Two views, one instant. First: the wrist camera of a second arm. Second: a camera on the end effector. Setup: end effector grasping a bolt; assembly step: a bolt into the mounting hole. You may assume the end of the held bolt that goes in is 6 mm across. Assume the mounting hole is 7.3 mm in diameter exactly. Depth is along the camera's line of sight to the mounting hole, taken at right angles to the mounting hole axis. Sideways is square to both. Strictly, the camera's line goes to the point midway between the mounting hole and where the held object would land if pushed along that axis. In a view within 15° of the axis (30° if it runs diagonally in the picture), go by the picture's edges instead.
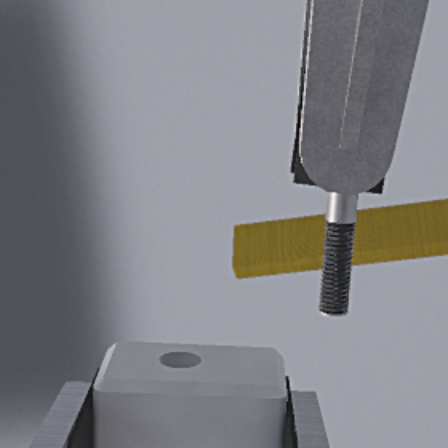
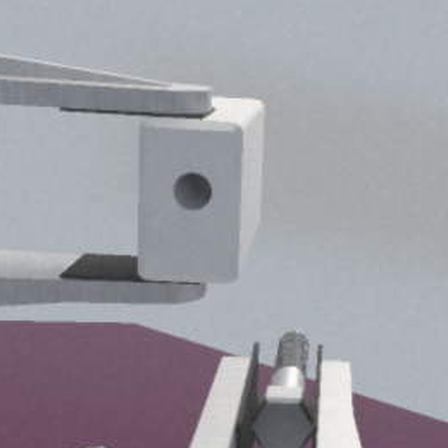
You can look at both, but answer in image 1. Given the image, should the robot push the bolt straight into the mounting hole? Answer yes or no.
No. Move the bolt 27.6 mm to the left and 21.7 mm toward the viewer. Then slide it straight in.
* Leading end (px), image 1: [333, 312]
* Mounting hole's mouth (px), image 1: [180, 359]
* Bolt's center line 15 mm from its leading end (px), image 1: [339, 238]
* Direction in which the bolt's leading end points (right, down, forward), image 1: [-0.06, 0.97, 0.25]
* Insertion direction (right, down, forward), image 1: [-0.06, 0.97, 0.25]
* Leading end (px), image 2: [293, 344]
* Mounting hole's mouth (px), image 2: [192, 191]
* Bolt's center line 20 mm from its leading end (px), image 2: [288, 385]
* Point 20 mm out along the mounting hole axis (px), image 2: [173, 213]
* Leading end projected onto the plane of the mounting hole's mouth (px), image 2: [294, 339]
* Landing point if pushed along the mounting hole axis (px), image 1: [332, 325]
